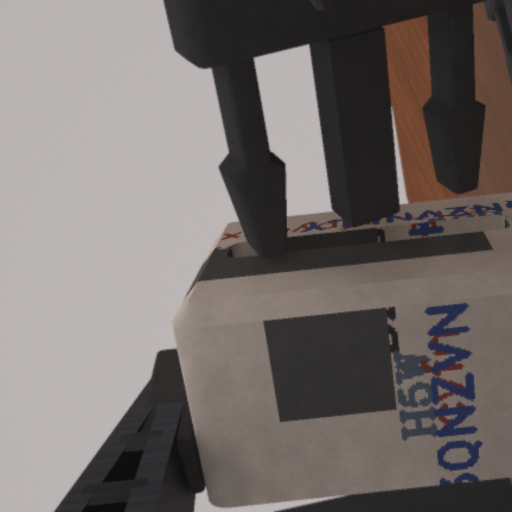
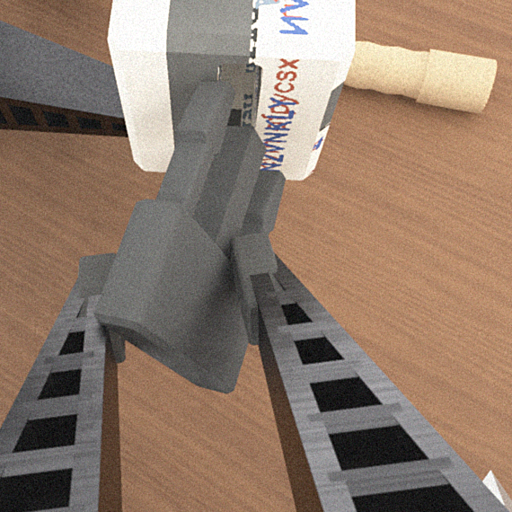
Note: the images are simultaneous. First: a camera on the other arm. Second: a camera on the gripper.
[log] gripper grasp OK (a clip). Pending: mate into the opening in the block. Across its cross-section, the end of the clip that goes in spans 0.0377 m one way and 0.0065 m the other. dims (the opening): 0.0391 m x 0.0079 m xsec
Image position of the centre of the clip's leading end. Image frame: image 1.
x=366, y=213
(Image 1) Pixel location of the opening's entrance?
x=368, y=235
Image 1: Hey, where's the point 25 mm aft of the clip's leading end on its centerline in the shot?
x=345, y=32
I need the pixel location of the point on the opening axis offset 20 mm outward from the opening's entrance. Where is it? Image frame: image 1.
x=351, y=87
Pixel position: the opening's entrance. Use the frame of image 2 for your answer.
x=236, y=123
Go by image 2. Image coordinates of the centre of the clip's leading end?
x=246, y=135
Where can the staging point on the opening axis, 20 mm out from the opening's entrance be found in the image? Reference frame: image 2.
x=229, y=214
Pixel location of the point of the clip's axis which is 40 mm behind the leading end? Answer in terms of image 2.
x=183, y=321
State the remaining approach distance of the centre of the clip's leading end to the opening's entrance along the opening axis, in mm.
2.6 mm
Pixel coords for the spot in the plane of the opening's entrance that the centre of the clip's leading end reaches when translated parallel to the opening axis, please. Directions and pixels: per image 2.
x=247, y=123
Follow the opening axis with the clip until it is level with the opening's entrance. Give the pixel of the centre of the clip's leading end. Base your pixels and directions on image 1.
x=368, y=231
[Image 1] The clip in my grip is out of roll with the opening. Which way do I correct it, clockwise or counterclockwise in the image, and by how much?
Clockwise, by 25°.
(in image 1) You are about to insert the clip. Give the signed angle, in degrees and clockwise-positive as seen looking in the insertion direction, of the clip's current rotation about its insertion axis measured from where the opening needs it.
-25°
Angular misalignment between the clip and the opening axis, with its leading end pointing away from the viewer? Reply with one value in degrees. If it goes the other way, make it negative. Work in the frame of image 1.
13
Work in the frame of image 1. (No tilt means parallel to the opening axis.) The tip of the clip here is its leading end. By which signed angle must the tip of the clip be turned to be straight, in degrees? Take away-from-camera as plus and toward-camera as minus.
-13°
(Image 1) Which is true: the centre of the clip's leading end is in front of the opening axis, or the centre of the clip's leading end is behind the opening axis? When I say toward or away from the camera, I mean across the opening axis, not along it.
Behind
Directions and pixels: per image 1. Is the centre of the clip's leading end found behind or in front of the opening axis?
Behind
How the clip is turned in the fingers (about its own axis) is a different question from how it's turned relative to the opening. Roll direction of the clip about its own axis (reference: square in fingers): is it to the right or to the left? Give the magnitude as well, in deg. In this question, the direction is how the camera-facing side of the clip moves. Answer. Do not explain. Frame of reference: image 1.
Right, 25°
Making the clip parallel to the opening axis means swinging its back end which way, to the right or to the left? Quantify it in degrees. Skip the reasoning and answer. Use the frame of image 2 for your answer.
Right, 13°
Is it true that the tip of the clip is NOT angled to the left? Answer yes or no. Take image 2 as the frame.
yes
